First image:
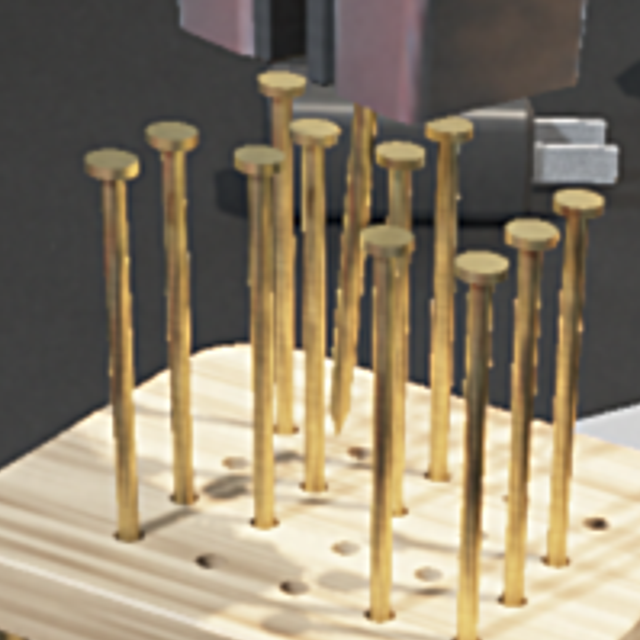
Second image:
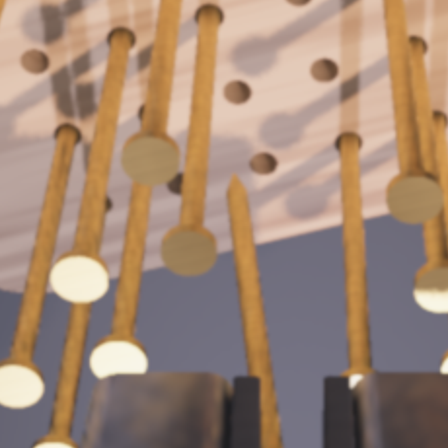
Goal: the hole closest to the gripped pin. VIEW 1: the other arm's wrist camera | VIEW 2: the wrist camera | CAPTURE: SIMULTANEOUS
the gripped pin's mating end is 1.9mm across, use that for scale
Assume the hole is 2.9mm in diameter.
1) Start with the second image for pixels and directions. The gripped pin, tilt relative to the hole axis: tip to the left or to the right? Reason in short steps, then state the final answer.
Tip at (234, 174)
30 mm back along its center line: (264, 402)
If it were straight, that would be at (222, 402)
The difference has a component of 41.7 px to the right
At about 13.24 px/mm, that's 41.7 / 13.24 = 3.1 mm
Its back end leans asin(3.1 / 30) = 6° that way, so its tip points to the left
So: Left

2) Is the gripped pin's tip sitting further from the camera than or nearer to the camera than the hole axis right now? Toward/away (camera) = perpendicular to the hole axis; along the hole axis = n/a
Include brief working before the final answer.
The second image: tip at (234, 174), hole at (237, 92)
The first image: tip at (337, 435), hole at (345, 548)
Let g be the gap along the axis, d the offset away from the second image's camera, and s the offset to the right in the second image
s ≈ 0.1 mm
In the second image it looks 7.4 mm out along the axis: 0.53 g + 0.85 d = 7.4
In the first image it looks 10.2 mm out along the axis: 0.87 g - 0.31 d - 0.38 s = 10.2
Solving: g = 12.2 mm, d = 1.1 mm
So: Further
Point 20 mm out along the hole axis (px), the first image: (347, 353)
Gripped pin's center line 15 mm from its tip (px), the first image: (350, 289)
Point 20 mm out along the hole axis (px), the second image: (230, 215)
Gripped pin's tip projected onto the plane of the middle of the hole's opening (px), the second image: (237, 102)
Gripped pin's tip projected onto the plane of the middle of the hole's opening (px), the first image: (336, 552)

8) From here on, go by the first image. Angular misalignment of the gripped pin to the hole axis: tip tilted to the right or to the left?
Left

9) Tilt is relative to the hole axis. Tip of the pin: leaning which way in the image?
Left
